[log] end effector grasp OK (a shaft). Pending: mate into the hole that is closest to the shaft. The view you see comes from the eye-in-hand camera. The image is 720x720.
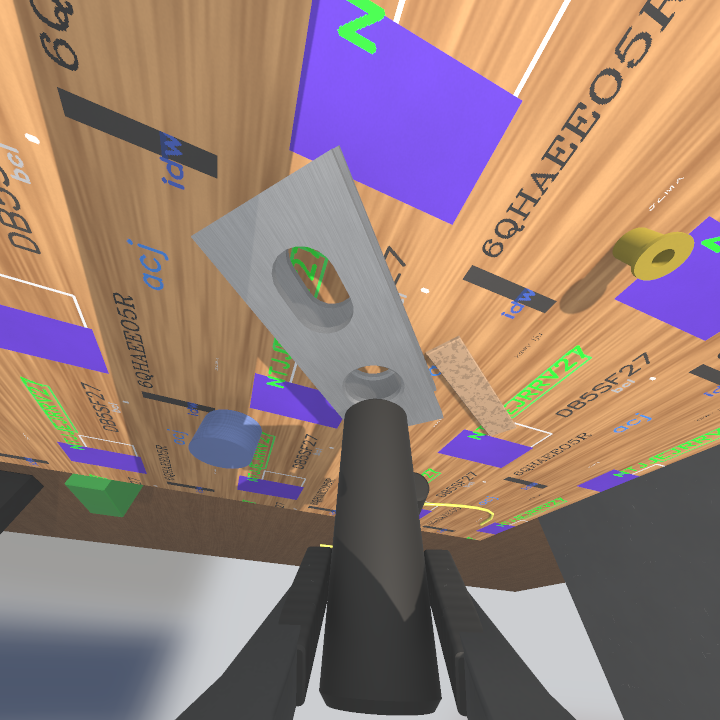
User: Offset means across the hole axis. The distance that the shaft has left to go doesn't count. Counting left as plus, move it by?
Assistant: 1.0 mm
